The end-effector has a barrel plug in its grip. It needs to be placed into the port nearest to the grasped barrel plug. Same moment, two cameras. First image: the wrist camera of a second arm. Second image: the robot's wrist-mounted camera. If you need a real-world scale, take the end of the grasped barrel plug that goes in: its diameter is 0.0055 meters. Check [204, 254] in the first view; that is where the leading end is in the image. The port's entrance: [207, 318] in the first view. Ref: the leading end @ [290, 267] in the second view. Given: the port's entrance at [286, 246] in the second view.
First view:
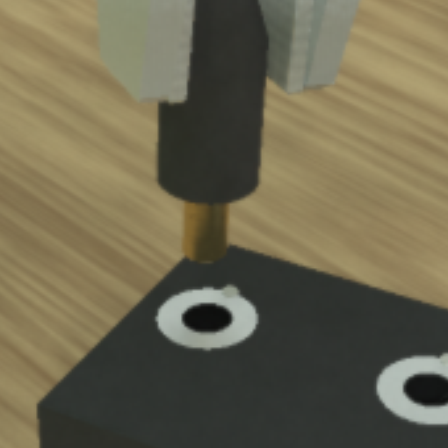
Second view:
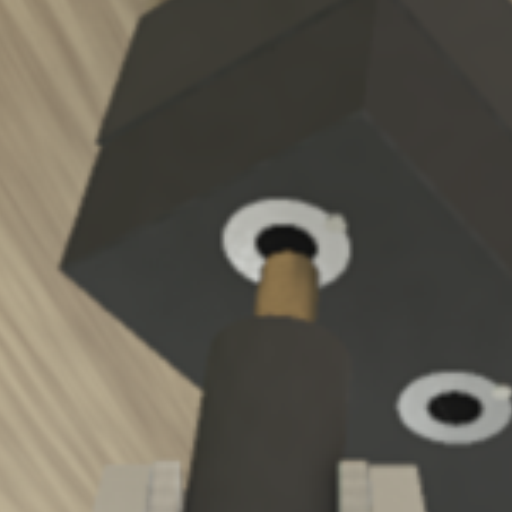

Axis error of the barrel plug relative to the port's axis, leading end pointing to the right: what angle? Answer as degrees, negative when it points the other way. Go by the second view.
-2
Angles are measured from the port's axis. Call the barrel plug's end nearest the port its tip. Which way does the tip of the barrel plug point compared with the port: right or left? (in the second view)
Left
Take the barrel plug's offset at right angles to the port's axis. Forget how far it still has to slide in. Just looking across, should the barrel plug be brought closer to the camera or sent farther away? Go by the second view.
farther away
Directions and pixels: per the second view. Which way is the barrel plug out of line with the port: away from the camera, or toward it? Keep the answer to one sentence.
It is out of line toward the camera.
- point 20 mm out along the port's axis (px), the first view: [207, 177]
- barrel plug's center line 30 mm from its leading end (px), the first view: [215, 32]
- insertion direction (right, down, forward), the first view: [-0.02, 0.87, 0.49]
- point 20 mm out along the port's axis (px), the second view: [257, 409]
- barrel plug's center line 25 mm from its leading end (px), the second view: [262, 497]
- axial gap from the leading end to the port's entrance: 6.5 mm
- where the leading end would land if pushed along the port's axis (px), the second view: [299, 217]
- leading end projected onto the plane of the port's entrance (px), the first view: [204, 298]
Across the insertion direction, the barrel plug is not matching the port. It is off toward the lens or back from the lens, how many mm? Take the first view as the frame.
Back from the lens, 4.1 mm.
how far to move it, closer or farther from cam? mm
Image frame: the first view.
closer, 4.1 mm
